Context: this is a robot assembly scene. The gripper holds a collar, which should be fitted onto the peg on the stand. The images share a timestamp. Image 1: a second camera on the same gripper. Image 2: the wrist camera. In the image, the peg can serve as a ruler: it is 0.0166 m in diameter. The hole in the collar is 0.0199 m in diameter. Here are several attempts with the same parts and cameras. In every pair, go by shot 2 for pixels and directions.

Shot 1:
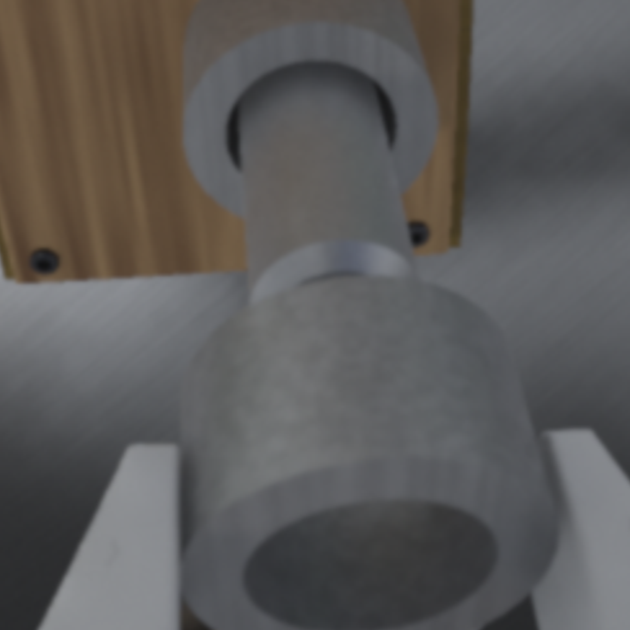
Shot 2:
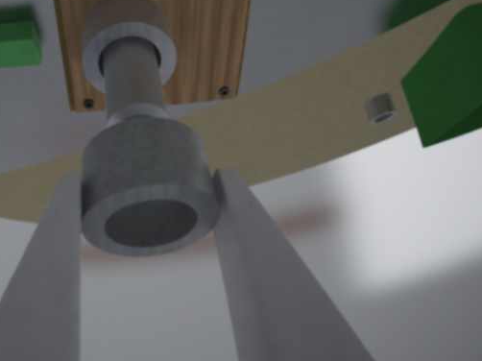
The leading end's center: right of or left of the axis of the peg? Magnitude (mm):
0.0 mm
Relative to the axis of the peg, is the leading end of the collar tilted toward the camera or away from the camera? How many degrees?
0°
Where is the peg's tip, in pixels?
[139, 132]
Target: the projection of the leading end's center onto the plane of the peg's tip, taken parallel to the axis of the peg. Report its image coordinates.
[139, 132]
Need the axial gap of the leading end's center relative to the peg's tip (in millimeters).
9.5 mm

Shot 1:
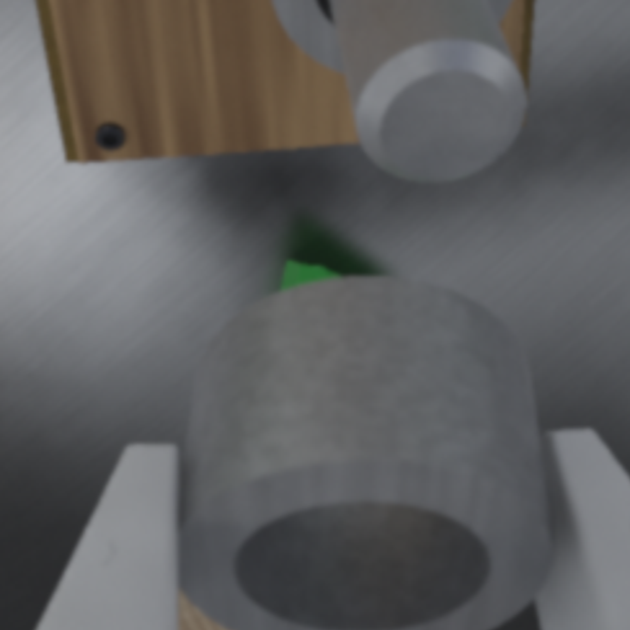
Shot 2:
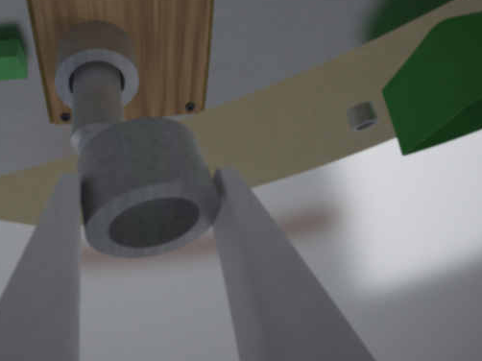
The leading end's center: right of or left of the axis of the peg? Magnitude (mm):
right, 10.0 mm
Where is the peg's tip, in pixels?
[98, 147]
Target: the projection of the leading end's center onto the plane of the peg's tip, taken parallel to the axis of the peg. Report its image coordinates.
[131, 108]
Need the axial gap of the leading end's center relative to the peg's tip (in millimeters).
18.8 mm
